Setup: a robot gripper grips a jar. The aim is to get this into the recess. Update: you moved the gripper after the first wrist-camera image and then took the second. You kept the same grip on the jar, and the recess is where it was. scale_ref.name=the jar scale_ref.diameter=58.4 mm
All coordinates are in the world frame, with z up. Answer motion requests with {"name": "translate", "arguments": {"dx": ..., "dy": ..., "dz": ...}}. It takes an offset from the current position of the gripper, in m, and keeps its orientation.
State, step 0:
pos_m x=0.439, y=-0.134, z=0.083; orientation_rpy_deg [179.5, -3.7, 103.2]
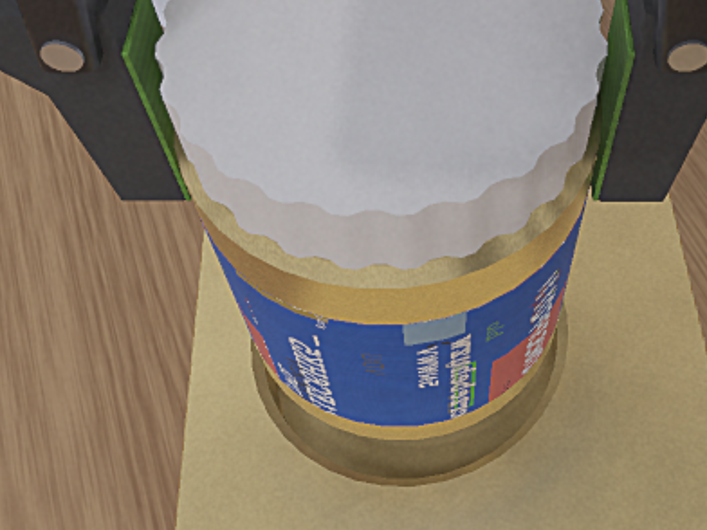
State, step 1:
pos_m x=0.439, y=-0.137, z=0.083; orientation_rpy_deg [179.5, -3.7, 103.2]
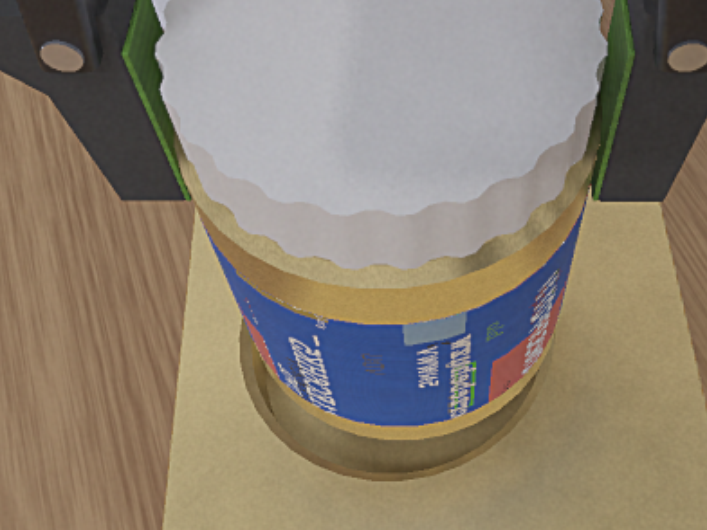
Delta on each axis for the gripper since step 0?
x=0.000, y=-0.003, z=0.000
